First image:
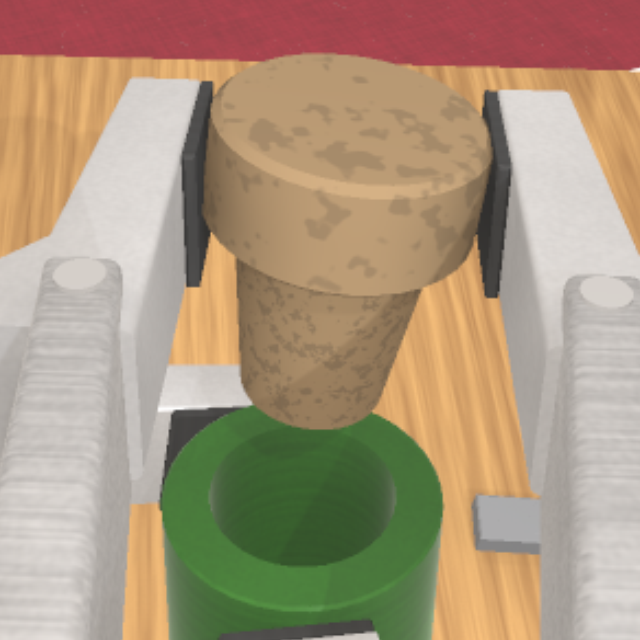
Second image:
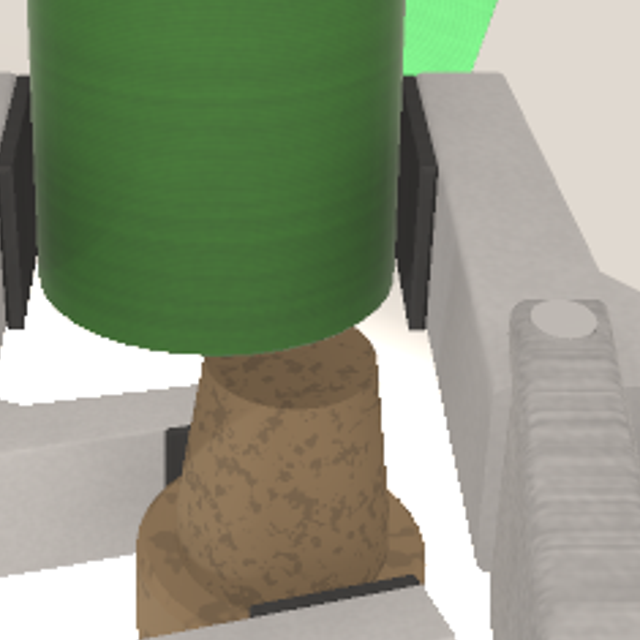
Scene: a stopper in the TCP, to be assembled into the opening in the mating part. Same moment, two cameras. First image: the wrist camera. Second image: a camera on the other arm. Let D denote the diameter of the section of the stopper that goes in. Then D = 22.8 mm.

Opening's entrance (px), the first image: (302,492)
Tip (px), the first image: (311,379)
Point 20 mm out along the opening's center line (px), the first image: (304,366)
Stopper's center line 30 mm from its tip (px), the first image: (344,176)
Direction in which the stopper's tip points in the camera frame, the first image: [-0.13, 0.88, 0.46]
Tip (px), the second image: (290,355)
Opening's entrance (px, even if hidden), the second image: (216,271)
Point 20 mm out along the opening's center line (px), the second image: (216,446)
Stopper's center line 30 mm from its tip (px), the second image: (279,577)
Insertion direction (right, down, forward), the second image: [0.00, -0.94, -0.33]
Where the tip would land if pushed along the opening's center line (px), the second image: (292,259)
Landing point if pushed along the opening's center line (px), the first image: (310,445)
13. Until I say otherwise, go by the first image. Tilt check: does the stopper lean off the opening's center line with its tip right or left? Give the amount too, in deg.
Left, 6°
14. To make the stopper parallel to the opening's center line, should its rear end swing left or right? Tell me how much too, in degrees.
Left, 6°
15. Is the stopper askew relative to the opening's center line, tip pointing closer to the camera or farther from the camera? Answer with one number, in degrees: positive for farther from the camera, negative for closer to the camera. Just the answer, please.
0
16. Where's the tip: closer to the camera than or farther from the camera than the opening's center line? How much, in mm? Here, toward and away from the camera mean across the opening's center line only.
Farther, 8.1 mm
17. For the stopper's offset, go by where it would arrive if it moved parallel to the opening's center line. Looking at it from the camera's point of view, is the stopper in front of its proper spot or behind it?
behind
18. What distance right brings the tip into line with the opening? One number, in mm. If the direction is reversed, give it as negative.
-0.8
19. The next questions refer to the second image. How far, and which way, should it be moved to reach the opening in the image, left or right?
7.6 mm left
